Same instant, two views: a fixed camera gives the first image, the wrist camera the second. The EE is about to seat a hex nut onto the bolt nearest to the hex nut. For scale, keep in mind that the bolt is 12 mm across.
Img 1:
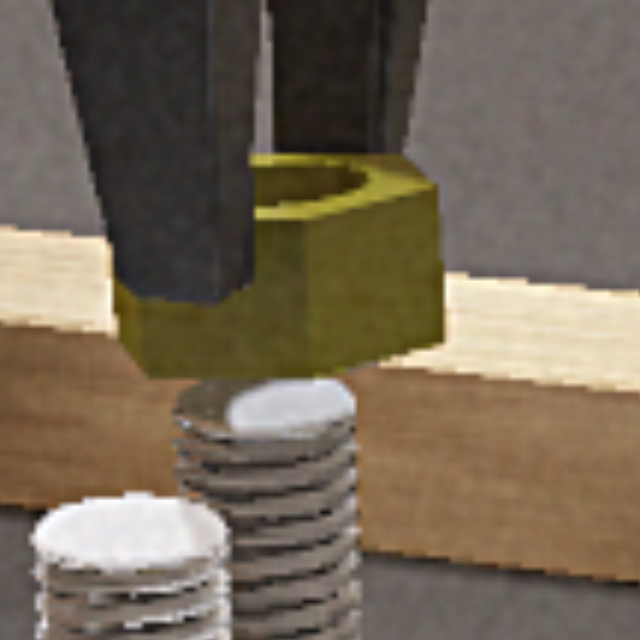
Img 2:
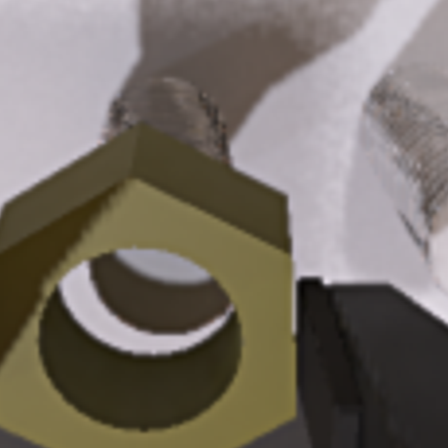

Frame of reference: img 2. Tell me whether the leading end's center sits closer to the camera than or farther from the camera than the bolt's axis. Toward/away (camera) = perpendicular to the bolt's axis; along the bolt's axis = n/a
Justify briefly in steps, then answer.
Img 2: leading end at (149, 271), bolt at (168, 263)
Img 1: leading end at (280, 343), bolt at (263, 398)
Let g be the gap along the axis, d the offset away from img 2's camera, and s the offset to the right in img 2
s ≈ -1.3 mm
In img 2 it looks 0.5 mm out along the axis: 0.36 g + 0.93 d + 0.02 s = 0.5
In img 1 it looks 3.4 mm out along the axis: 0.95 g + 0.11 d - 0.3 s = 3.4
Solving: g = 3.2 mm, d = -0.7 mm
Final answer: Closer
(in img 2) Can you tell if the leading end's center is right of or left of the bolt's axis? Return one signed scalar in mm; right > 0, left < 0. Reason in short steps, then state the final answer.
Leading end at (149, 271), bolt at (168, 263)
Gap along the axis ≈ 3.3 mm
Pushed straight on, it lands at (149, 254)
Its miss has a component of 18.6 px left
Scale that way ≈ 14.03 px/mm
Offset = 18.6 / 14.03 = 1.3 mm
Final answer: -1.3
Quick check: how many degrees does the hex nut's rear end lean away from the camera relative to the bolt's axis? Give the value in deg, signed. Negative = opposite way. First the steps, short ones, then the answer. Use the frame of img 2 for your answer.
If it were straight, the hex nut would be seen about 21° from end-on
It's seen about 26° from end-on
Its rear end leans 26 - 21 = 5° farther from the camera, so its leading end points closer to the camera
Final answer: 5
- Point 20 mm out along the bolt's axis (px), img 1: (256, 92)
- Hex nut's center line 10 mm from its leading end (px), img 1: (269, 188)
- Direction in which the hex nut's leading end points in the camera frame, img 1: [0.08, 0.97, 0.23]
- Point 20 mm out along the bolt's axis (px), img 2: (174, 387)
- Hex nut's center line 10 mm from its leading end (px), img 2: (140, 340)
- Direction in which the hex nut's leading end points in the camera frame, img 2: [0.01, -0.32, 0.95]
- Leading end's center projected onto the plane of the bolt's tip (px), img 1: (281, 392)
